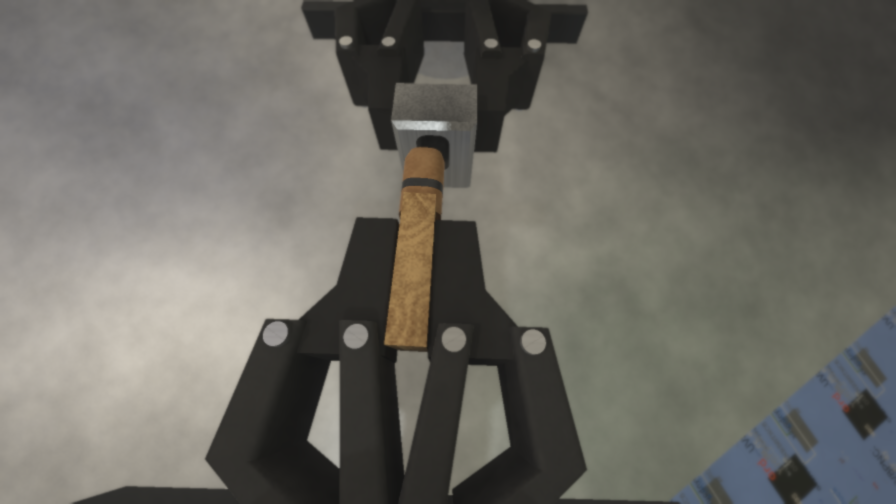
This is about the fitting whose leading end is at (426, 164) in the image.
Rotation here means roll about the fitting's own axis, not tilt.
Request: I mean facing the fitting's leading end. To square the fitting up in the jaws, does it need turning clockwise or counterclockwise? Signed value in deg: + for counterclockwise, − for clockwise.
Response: -1.3
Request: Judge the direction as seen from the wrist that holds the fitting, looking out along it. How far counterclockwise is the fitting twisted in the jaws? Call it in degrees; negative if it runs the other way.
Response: -1.3
